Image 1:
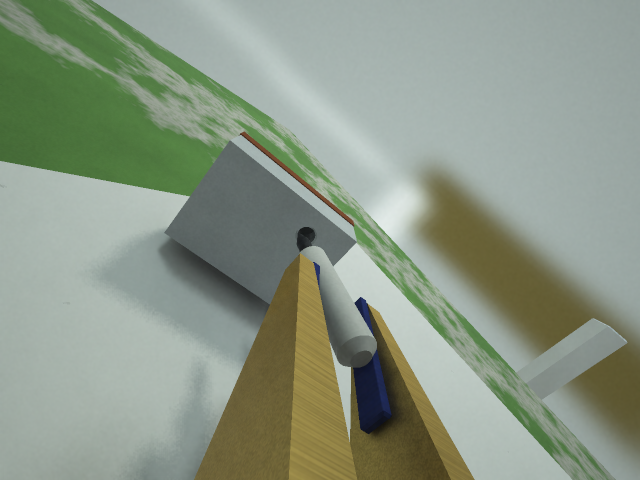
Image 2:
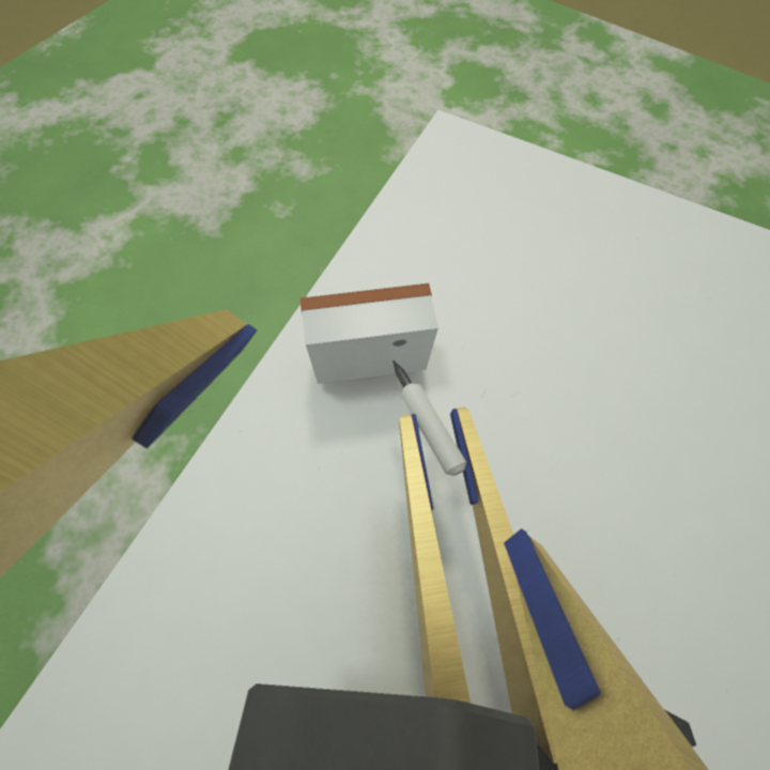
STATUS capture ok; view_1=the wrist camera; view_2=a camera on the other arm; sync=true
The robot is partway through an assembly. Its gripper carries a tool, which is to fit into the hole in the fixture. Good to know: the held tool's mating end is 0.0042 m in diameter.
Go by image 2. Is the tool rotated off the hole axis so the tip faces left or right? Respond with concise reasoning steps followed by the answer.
Tip at (393, 360)
50 mm back along its center line: (455, 467)
If it were straight, that would be at (415, 482)
The difference has a component of 42.3 px right
At about 2.76 px/mm, that's 42.3 / 2.76 = 15.3 mm
Its tail end leans asin(15.3 / 50) = 18° that way, so its tip points left
=> left

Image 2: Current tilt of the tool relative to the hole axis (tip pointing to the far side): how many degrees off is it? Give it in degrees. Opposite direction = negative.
3

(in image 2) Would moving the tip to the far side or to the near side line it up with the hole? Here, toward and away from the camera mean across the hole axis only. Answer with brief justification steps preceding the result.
Image 2: tip at (393, 360), hole at (400, 344)
Image 1: tip at (298, 233), hole at (306, 235)
Let g be the gap along the axis, d the offset away from image 2's camera, and s the offset to the right in image 2
s ≈ -4.0 mm
In image 2 it looks 6.1 mm out along the axis: 0.89 g + 0.45 d + 0.01 s = 6.1
In image 1 it looks -0.5 mm out along the axis: 0.38 g + 0.83 d + 0.4 s = -0.5
Solving: g = 8.1 mm, d = -2.4 mm
=> far side

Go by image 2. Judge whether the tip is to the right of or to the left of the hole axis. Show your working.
Tip at (393, 360), hole at (400, 344)
Gap along the axis ≈ 8.0 mm
Pushed straight in, it lands at (390, 343)
Its miss has a component of 9.6 px left
Scale that way ≈ 2.38 px/mm
Offset = 9.6 / 2.38 = 4.0 mm
=> left

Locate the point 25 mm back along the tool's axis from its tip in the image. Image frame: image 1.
(320, 278)

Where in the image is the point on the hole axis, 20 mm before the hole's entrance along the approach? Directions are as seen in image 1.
(303, 261)

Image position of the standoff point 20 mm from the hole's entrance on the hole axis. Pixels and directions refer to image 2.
(408, 387)

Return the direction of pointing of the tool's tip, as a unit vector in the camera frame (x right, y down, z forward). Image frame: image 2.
[-0.43, -0.80, 0.42]

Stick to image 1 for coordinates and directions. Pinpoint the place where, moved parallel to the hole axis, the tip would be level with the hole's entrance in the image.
(299, 224)

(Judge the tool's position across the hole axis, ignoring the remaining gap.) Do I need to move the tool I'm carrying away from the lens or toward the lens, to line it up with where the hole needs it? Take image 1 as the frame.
I need to move it away from the lens.

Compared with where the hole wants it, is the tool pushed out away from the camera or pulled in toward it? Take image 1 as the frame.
Pulled in
